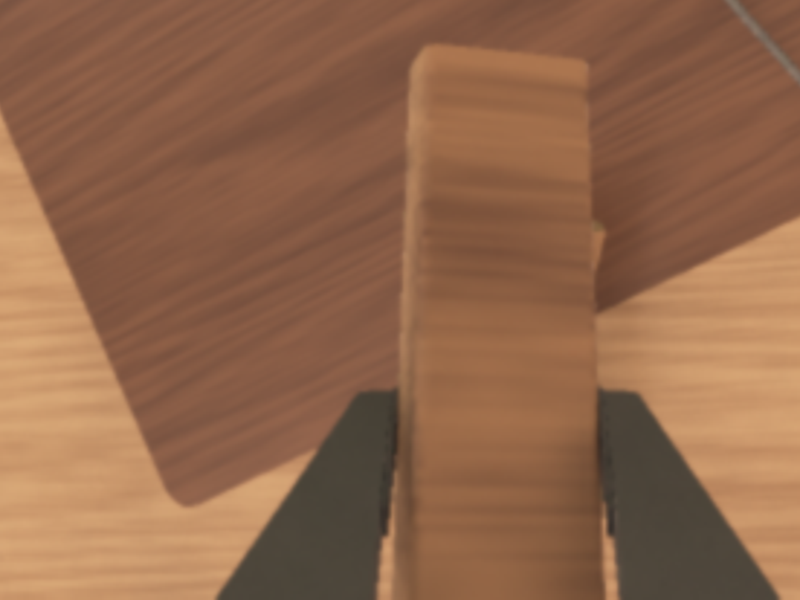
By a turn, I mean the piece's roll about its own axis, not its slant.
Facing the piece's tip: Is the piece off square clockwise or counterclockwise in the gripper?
Counterclockwise
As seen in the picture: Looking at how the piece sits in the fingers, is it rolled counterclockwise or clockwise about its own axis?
Clockwise
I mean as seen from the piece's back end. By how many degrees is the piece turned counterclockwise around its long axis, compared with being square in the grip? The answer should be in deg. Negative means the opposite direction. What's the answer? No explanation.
-16
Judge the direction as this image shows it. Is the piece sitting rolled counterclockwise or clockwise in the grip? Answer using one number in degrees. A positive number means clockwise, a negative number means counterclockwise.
16
